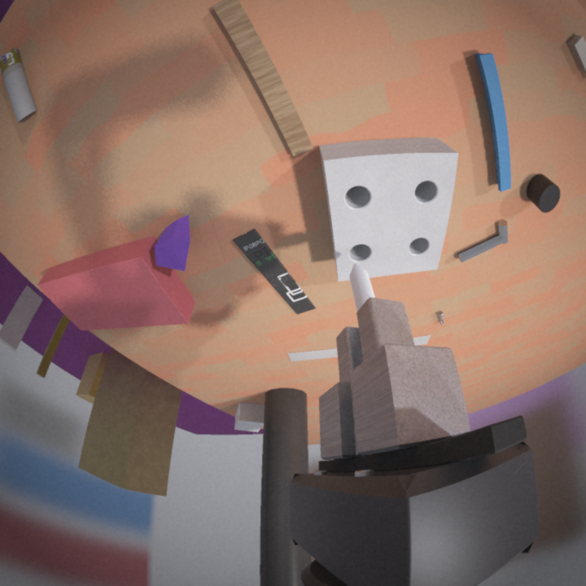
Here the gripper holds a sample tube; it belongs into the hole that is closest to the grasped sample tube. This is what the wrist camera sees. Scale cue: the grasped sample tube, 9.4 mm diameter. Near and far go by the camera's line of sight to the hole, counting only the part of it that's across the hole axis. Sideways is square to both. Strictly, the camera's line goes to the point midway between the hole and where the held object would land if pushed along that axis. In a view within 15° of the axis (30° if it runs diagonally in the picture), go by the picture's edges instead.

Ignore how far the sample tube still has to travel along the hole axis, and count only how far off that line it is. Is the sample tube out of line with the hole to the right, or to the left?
left

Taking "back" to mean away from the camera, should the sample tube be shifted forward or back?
back
